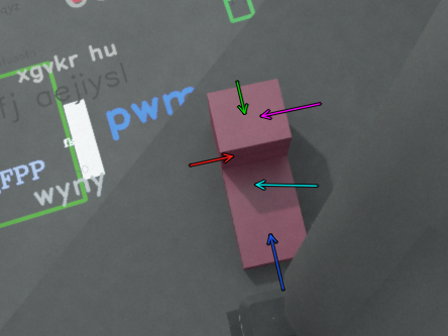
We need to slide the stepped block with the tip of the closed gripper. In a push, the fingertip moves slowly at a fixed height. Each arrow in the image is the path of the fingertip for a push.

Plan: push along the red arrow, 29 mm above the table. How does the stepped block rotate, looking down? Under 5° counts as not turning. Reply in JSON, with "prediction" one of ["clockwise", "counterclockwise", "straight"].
{"prediction": "straight"}
